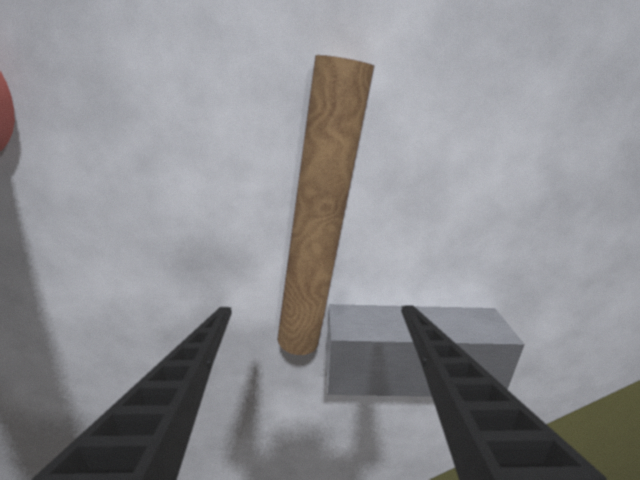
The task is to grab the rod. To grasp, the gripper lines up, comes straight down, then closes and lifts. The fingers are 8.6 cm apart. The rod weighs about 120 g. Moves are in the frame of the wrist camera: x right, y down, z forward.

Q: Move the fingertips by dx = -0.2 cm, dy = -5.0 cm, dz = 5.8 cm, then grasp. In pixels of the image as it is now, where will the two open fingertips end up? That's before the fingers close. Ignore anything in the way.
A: [252, 218] and [378, 217]

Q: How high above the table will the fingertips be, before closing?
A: 2.0 cm

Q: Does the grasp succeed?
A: Yes.

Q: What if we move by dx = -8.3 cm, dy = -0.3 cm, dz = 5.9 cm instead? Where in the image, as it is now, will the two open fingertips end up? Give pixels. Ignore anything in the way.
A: [133, 286] and [259, 285]

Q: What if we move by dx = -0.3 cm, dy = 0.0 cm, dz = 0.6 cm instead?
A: [230, 307] and [393, 305]

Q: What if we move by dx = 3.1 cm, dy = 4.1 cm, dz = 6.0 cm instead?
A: [300, 351] and [424, 349]

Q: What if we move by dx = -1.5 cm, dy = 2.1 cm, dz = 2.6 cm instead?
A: [217, 335] and [364, 334]
